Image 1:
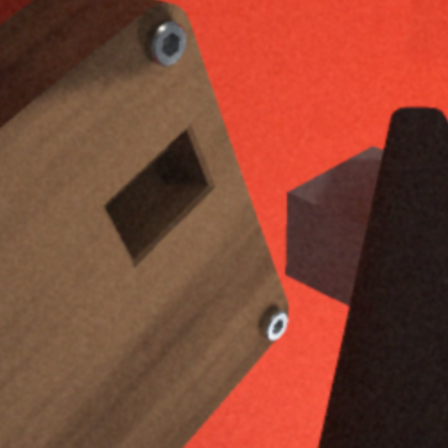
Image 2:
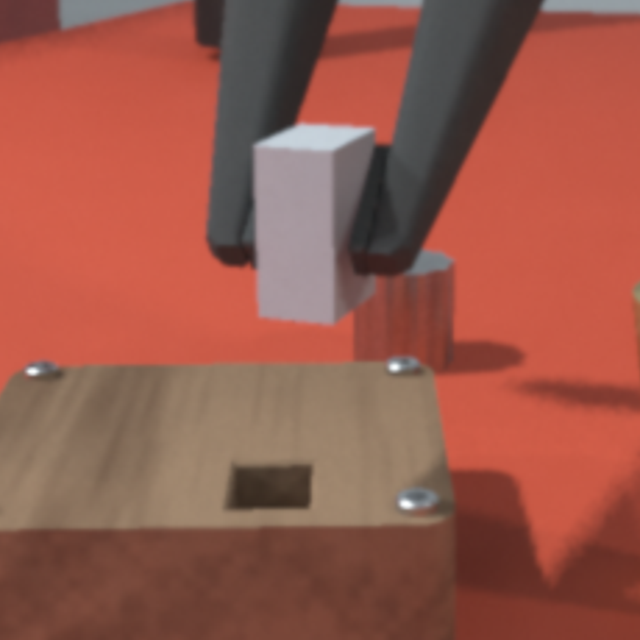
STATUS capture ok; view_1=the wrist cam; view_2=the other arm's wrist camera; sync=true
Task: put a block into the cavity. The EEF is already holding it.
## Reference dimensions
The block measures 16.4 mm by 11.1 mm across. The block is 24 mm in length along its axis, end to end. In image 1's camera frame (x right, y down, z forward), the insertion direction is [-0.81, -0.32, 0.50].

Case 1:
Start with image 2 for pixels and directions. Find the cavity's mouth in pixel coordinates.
(271, 483)
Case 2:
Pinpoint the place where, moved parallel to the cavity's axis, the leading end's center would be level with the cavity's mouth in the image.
(321, 496)
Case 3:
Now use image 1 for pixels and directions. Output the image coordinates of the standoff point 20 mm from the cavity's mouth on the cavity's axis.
(264, 246)
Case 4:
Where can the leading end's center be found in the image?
(329, 208)
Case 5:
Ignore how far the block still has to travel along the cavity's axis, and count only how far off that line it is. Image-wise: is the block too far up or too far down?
Too far up
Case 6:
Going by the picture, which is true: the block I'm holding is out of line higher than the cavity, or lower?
higher
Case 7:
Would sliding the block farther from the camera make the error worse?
No
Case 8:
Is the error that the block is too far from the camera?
No
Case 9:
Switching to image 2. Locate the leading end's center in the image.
(318, 304)
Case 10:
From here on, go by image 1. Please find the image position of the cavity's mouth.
(162, 196)
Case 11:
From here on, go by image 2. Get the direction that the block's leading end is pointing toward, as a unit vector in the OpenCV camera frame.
[0.01, 0.96, 0.27]
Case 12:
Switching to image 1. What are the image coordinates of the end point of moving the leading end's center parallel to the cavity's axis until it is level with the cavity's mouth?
(167, 138)
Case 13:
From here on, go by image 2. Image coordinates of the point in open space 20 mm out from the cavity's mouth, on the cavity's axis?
(268, 356)
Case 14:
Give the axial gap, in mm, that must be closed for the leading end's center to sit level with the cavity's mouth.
29.1 mm
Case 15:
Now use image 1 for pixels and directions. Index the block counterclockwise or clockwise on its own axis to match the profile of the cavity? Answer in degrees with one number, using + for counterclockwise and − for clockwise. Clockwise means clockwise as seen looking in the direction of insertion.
21.0
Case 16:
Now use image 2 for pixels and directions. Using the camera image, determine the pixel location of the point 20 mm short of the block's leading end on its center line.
(316, 164)
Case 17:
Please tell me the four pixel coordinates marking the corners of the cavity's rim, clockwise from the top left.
(235, 461), (312, 461), (310, 507), (227, 508)
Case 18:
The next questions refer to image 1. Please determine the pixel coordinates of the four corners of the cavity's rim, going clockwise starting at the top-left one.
(106, 206), (189, 129), (211, 186), (135, 262)
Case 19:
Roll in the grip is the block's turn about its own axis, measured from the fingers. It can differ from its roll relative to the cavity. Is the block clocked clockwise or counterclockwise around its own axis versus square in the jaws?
Clockwise
